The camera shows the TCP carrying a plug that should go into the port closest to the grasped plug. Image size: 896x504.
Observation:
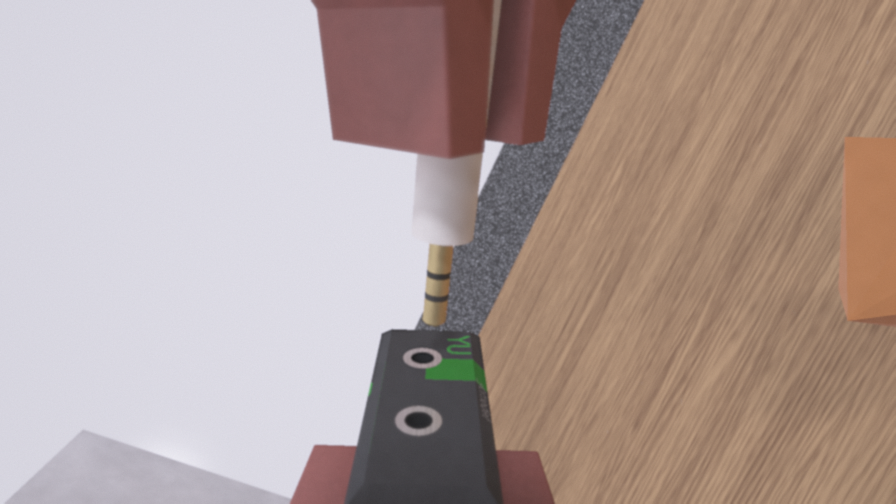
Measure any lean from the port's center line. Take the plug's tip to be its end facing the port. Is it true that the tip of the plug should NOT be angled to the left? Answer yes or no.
yes

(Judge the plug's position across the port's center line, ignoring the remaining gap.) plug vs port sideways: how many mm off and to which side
1.5 mm, right

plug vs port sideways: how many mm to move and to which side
1.5 mm, left

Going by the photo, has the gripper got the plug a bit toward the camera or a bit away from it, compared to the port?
A bit toward the camera, 1.2 mm.

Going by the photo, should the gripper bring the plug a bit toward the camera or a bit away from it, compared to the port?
A bit away from the camera, 1.2 mm.
